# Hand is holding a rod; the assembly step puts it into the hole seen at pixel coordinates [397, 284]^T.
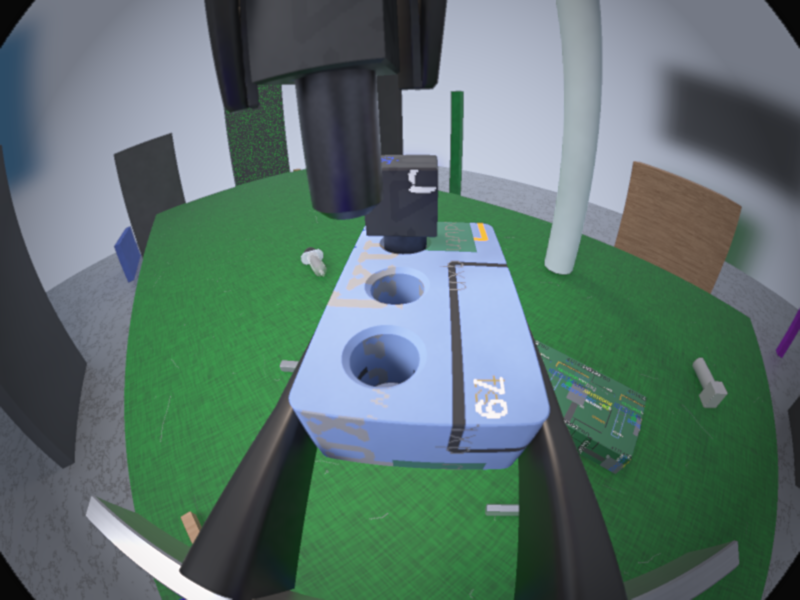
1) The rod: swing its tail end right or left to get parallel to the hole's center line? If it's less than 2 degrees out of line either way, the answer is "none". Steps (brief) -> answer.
Leading end at [348, 210]
30 mm back along its center line: [330, 10]
If it were straight, that would be at [330, 10]
The difference has a component of 0.0 px left
At about 7.82 px/mm, that's 0.0 / 7.82 = 0.0 mm
Its tail end leans asin(0.0 / 30) = 0° that way
Final answer: none
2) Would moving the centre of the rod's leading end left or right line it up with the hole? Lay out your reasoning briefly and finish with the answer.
Leading end at [348, 210], hole at [397, 284]
Gap along the axis ≈ 18.0 mm
Pushed straight in, it lands at [361, 304]
Its miss has a component of 37.0 px left
Scale that way ≈ 5.27 px/mm
Offset = 37.0 / 5.27 = 7.0 mm
Final answer: Right
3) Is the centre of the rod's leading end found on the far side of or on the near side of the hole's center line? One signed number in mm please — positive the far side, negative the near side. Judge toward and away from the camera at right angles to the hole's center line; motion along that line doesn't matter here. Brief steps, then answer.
Leading end at [348, 210], hole at [397, 284]
Gap along the axis ≈ 18.0 mm
Pushed straight in, it lands at [361, 304]
Its miss has a component of 16.5 px to the near side
Scale that way ≈ 3.16 px/mm
Offset = 16.5 / 3.16 = 5.2 mm
Final answer: -5.2
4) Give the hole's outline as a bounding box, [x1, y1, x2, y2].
[369, 269, 424, 301]
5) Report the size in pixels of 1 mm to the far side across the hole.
2.9
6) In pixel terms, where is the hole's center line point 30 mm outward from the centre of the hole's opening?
[388, 125]
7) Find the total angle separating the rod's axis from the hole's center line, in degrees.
0 degrees
